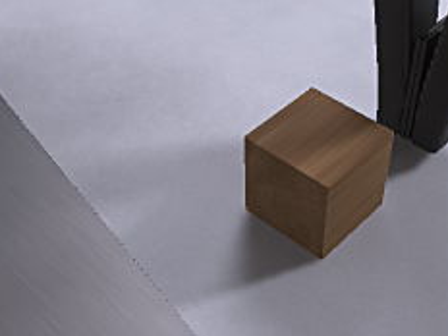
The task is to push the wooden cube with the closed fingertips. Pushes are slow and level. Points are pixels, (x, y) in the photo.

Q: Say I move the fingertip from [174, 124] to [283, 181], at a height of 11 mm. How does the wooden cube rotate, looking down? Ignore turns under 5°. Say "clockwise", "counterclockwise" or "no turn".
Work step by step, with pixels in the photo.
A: In the photo, it goes mostly right.
The center of mass is at [317, 172]. Projected to the push's height, it's at [316, 176].
The push's line passes below the center of mass.
Pushing right, below the center of mass, turns it counterclockwise.
Answer: counterclockwise
